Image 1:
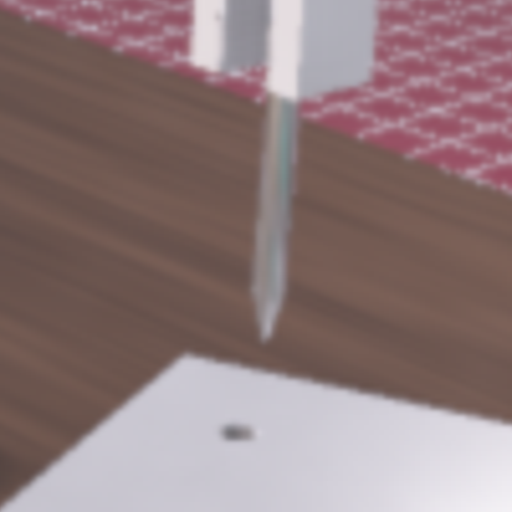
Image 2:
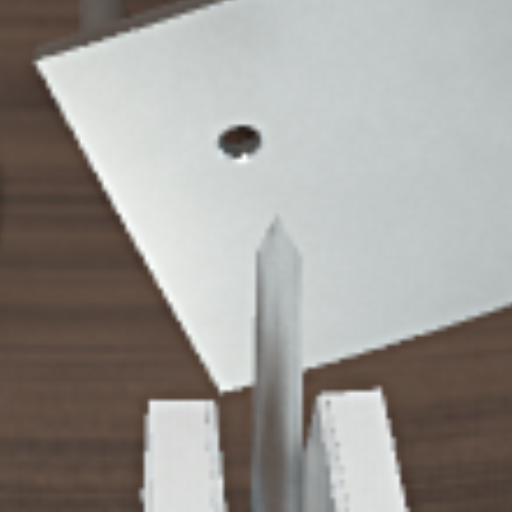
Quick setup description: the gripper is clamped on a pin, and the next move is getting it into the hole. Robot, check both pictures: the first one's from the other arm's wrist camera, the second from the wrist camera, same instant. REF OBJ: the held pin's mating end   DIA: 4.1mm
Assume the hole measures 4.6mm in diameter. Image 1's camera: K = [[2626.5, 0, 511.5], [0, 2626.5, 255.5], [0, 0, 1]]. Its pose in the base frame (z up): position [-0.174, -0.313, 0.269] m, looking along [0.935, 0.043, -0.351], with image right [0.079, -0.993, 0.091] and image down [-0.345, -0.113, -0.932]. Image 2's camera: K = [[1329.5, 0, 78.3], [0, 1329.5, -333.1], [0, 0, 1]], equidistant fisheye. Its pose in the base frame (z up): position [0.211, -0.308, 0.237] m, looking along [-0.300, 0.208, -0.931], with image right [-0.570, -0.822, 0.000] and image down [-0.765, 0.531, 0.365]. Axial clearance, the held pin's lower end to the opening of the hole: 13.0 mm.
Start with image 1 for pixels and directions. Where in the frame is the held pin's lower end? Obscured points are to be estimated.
[264, 339]
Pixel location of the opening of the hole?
[237, 432]
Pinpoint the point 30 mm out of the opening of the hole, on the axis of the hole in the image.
[251, 206]
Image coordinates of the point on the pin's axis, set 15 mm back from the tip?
[274, 219]
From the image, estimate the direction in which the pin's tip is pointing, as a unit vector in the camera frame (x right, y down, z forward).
[-0.09, 0.98, 0.16]
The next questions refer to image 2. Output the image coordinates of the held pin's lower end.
[277, 218]
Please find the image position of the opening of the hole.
[240, 143]
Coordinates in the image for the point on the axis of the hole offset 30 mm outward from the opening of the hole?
[271, 359]
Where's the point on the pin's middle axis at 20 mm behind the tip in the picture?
[278, 351]
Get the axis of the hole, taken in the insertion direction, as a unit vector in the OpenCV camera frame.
[0.00, -0.37, 0.93]
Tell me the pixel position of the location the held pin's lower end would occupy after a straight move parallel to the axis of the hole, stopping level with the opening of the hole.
[262, 133]
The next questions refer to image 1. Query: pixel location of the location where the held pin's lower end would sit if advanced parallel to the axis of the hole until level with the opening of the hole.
[258, 435]
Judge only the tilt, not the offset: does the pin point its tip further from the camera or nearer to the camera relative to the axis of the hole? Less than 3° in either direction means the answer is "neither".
nearer
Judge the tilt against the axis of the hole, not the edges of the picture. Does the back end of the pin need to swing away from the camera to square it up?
No
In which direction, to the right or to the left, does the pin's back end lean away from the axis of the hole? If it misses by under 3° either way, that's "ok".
ok
